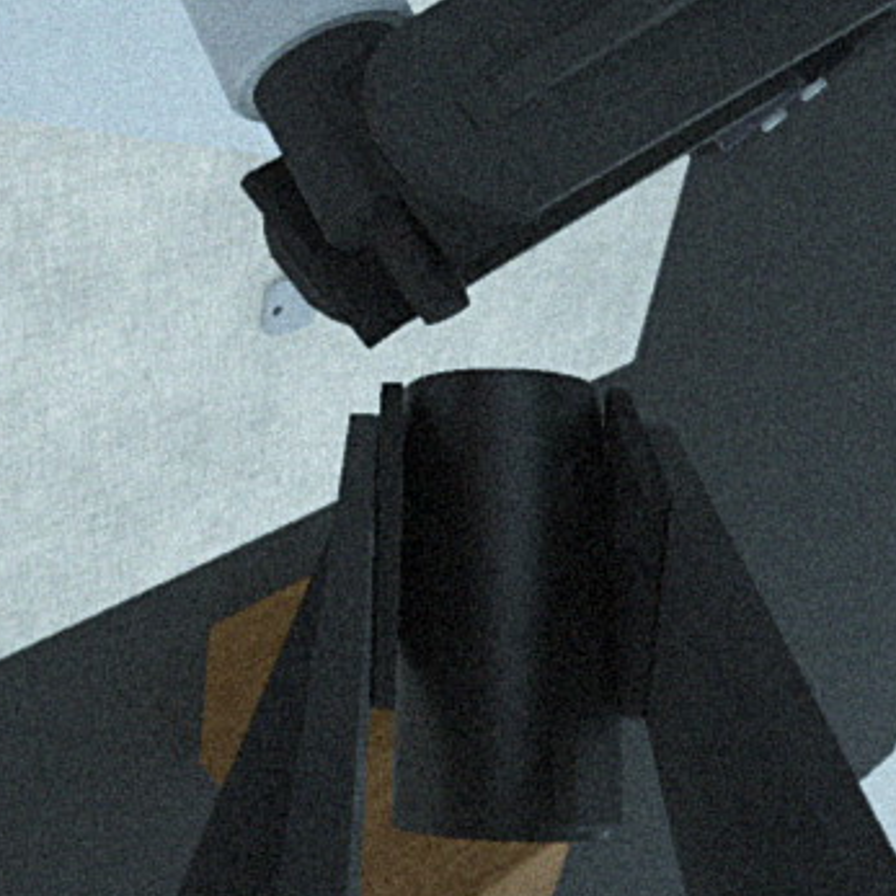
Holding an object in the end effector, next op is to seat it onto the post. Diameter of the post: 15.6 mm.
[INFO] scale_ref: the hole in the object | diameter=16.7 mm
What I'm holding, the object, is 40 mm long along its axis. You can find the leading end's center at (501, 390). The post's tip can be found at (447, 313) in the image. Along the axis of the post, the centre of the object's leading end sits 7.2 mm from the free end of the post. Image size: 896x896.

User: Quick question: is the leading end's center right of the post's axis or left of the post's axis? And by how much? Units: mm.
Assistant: 1.3 mm right
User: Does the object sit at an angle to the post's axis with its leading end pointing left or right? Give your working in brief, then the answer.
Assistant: Leading end at (501, 390)
30 mm back along its center line: (499, 713)
If it were straight, that would be at (647, 681)
The difference has a component of 145.9 px left
At about 10.97 px/mm, that's 145.9 / 10.97 = 13.3 mm
Its tail end leans asin(13.3 / 30) = 26° that way, so its leading end points right
So: Right
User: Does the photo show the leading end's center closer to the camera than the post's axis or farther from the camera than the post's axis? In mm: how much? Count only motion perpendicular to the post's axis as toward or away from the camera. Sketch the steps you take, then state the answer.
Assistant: Leading end at (501, 390), post at (447, 313)
Gap along the axis ≈ 7.2 mm
Pushed straight on, it lands at (468, 324)
Its miss has a component of 19.1 px farther from the camera
Scale that way ≈ 2.21 px/mm
Offset = 19.1 / 2.21 = 8.6 mm
So: 8.6 mm farther
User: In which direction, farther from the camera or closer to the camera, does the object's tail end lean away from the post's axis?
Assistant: Closer
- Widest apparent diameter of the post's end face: 51 px
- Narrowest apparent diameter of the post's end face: 11 px
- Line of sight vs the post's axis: 77°
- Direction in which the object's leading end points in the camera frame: [0.04, -0.96, 0.28]
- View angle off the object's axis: 77°
